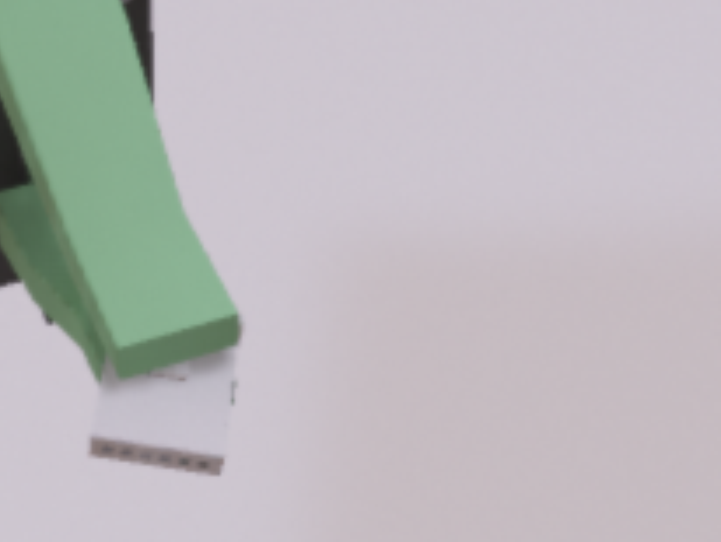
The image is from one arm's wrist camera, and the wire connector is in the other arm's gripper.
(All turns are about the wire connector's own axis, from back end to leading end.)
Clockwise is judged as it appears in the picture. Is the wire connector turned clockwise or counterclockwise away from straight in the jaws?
clockwise
